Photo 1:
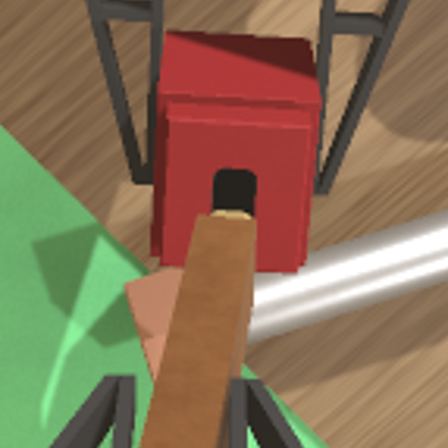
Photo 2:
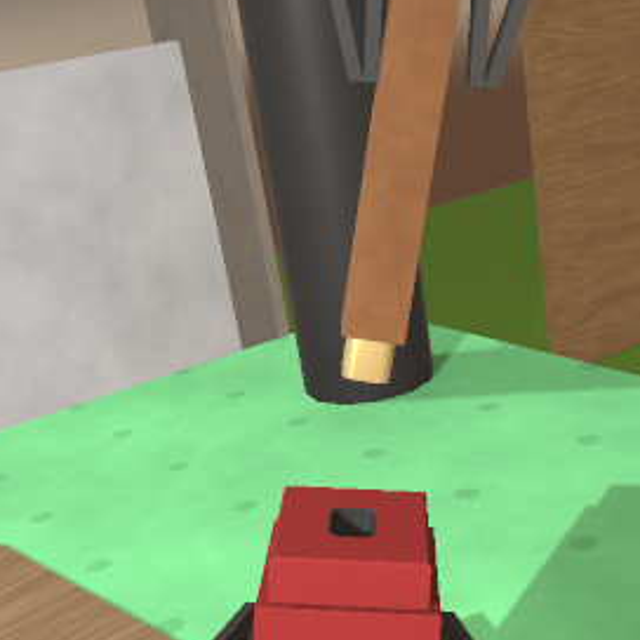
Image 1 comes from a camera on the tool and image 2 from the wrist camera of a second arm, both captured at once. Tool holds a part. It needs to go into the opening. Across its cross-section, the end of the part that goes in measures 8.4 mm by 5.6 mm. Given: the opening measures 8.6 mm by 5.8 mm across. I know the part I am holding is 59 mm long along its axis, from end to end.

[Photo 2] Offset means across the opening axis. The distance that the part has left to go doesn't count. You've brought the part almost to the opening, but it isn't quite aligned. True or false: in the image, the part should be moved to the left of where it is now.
True
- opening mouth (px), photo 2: [353, 521]
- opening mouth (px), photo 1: [233, 198]
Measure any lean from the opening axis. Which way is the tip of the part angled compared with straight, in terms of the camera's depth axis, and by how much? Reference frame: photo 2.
Toward the camera, 7.8°
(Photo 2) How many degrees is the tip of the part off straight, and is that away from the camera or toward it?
7.8°, toward the camera
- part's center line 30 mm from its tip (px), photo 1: [198, 389]
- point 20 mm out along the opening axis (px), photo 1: [234, 262]
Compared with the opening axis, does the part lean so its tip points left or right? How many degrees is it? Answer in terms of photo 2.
left, 6.2°
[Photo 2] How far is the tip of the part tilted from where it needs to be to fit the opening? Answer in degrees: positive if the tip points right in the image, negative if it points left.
-6.2°
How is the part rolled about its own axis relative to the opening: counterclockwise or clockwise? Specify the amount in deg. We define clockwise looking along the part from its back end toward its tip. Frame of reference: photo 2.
counterclockwise, 1.6°
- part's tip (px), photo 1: [230, 238]
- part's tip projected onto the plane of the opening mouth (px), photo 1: [230, 173]
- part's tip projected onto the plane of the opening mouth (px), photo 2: [358, 534]
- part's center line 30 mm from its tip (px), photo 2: [405, 111]
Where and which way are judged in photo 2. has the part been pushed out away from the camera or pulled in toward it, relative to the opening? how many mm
pulled in toward the camera, 3.7 mm
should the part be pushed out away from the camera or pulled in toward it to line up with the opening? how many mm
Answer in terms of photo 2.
pushed out away from the camera, 3.7 mm
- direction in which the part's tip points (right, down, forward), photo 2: [-0.15, 0.95, 0.27]
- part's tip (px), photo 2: [364, 375]
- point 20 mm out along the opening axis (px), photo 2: [359, 373]
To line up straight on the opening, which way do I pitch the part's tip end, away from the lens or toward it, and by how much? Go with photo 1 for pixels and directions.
Away from the lens, 7.4°
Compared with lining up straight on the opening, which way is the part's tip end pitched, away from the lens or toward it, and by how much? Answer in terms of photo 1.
Toward the lens, 7.4°
